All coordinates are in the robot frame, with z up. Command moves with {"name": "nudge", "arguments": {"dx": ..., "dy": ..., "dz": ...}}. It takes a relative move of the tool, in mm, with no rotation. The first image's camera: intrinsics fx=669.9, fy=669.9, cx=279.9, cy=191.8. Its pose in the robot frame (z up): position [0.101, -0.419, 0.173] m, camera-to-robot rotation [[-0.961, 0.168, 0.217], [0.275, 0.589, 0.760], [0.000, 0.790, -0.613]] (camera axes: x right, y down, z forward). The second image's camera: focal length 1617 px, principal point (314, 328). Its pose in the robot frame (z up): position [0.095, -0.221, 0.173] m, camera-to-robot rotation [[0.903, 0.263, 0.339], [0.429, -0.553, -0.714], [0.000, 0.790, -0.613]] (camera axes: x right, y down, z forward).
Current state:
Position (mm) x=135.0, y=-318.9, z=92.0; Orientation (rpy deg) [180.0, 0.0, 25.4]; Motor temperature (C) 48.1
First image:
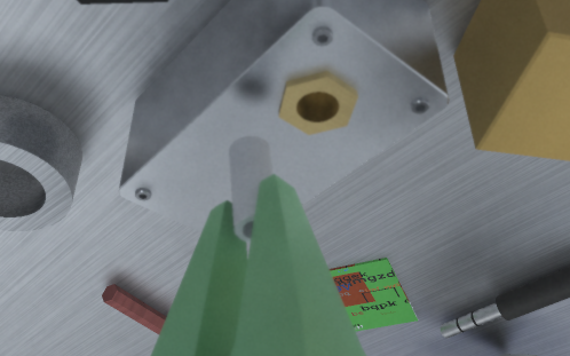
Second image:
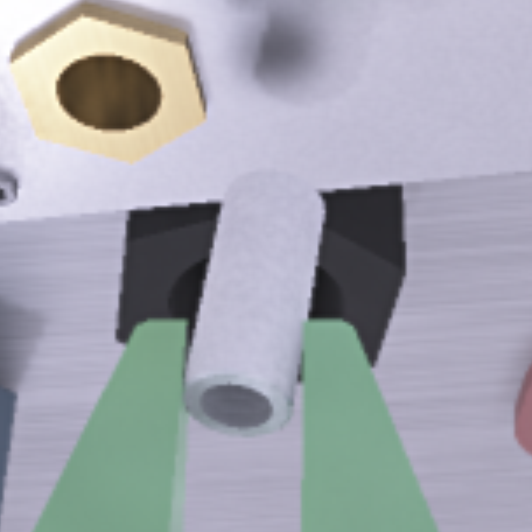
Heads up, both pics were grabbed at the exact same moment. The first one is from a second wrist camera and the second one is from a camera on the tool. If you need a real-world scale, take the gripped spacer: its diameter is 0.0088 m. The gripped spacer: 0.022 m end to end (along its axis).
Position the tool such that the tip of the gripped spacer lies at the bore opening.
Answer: {"name": "nudge", "arguments": {"dx": -15.4, "dy": -1.0, "dz": -7.9}}
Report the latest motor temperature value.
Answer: 48.1 C
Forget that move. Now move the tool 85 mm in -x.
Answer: {"name": "nudge", "arguments": {"dx": -85.0, "dy": 0.0, "dz": 0.0}}
